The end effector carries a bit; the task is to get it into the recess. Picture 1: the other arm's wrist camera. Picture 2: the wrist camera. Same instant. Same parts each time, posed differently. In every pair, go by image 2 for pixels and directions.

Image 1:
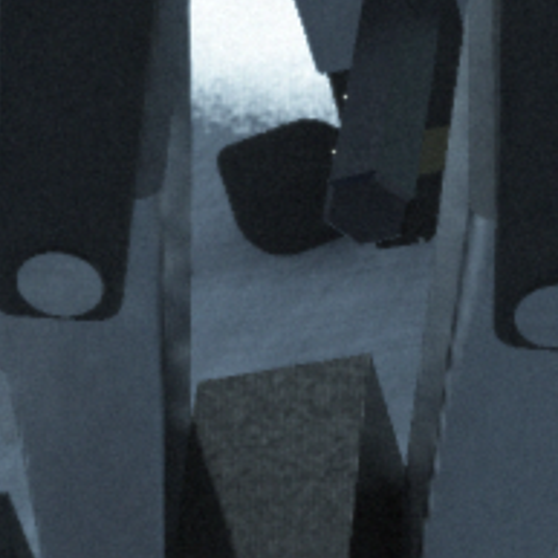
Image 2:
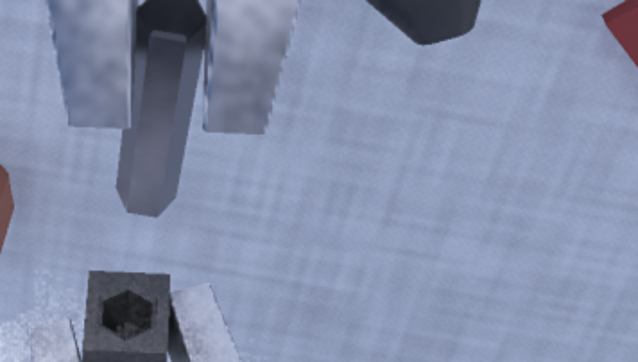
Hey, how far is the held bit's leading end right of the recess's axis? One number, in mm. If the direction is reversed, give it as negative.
2

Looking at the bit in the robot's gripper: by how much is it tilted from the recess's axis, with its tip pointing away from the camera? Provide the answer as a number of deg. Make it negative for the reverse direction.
5.9

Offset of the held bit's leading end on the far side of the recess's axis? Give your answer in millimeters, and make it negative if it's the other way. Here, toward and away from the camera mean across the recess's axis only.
0

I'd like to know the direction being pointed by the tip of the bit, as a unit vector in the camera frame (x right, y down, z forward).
[-0.08, 0.60, 0.80]

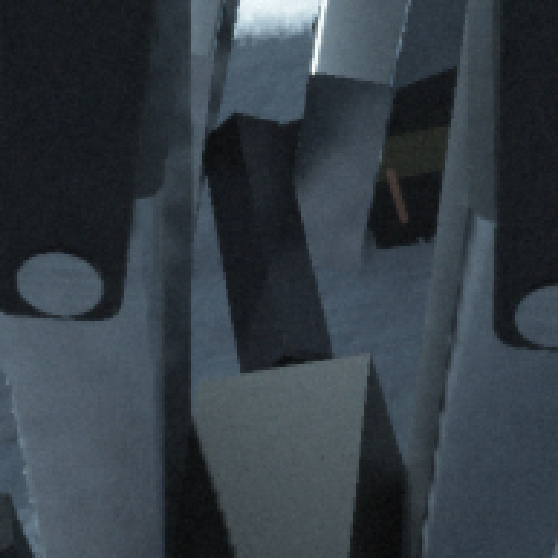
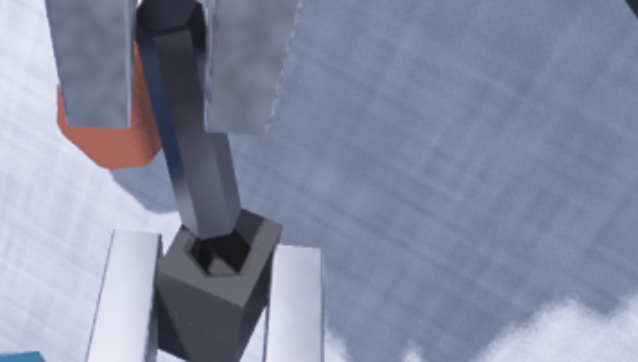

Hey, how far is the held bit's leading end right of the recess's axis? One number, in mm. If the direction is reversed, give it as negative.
-2

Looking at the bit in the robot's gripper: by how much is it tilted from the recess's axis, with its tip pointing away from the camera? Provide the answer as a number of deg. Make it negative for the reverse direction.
-4.5

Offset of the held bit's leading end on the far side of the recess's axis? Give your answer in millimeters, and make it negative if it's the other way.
1

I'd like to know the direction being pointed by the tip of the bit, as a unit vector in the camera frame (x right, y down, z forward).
[0.17, 0.68, 0.71]

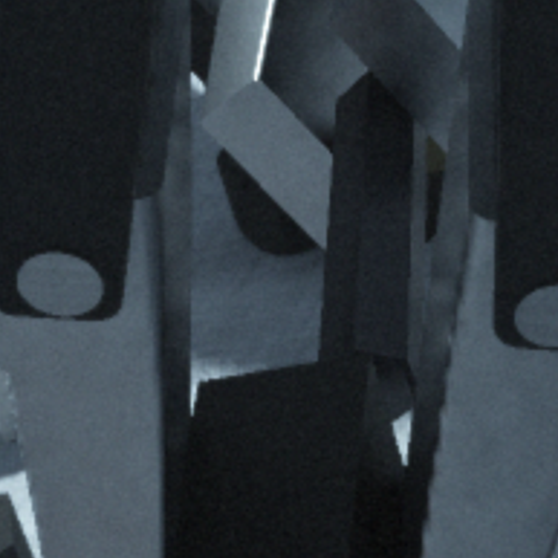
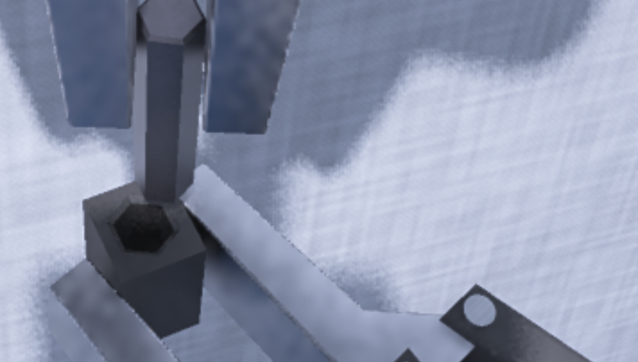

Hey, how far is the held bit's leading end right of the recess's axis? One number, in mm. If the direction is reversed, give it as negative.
3

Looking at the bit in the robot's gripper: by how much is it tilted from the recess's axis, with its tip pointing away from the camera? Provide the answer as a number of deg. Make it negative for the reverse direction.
3.4

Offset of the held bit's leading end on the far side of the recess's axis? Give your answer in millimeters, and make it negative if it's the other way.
3

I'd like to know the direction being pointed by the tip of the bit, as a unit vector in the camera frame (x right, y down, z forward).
[-0.01, 0.54, 0.84]
